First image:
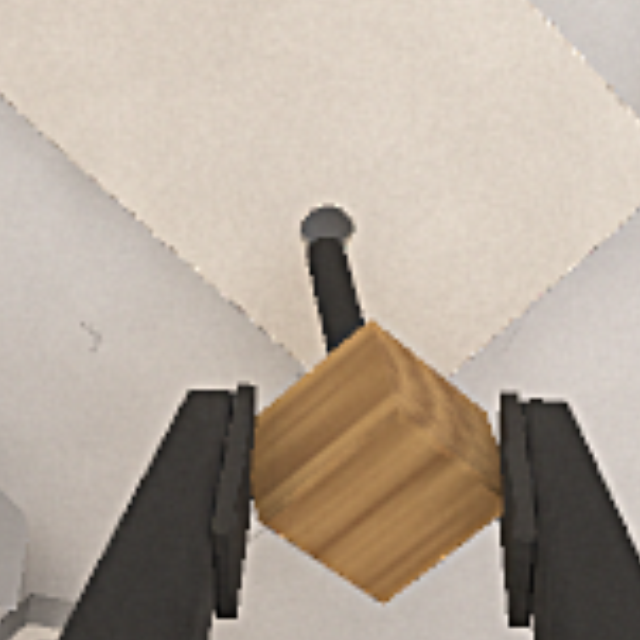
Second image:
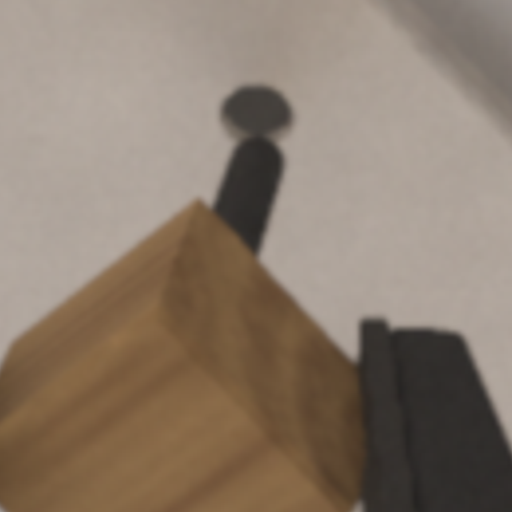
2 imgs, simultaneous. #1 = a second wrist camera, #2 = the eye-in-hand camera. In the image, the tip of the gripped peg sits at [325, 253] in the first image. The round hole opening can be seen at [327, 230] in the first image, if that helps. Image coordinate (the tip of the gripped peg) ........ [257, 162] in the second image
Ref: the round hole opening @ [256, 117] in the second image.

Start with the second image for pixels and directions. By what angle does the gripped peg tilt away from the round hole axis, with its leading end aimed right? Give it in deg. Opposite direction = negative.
+4
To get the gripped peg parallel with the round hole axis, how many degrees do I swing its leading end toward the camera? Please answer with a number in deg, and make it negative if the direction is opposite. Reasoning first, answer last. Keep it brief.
If it were straight, the gripped peg would be seen about 34° from end-on
It's seen about 27° from end-on
Its tail end leans 34 - 27 = 7° toward the camera, so its leading end points away from the camera
=> +7
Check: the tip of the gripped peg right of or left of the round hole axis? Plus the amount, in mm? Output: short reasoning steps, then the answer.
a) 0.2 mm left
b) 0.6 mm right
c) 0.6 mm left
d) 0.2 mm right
Leading end at [257, 162], round hole at [256, 117]
Gap along the axis ≈ 5.9 mm
Pushed straight in, it lands at [264, 118]
Its miss has a component of 8.2 px right
Scale that way ≈ 13.04 px/mm
Offset = 8.2 / 13.04 = 0.6 mm
=> b
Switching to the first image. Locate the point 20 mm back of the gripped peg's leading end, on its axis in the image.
[353, 366]
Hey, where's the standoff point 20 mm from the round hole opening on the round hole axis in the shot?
[342, 313]
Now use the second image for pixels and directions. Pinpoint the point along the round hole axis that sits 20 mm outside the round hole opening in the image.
[230, 276]
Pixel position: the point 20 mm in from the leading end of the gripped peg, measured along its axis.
[213, 295]
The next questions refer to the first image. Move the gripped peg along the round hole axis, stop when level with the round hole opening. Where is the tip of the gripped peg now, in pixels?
[321, 230]
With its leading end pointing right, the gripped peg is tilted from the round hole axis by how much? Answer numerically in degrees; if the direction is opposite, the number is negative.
-2
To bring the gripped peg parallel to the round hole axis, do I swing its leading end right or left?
Right
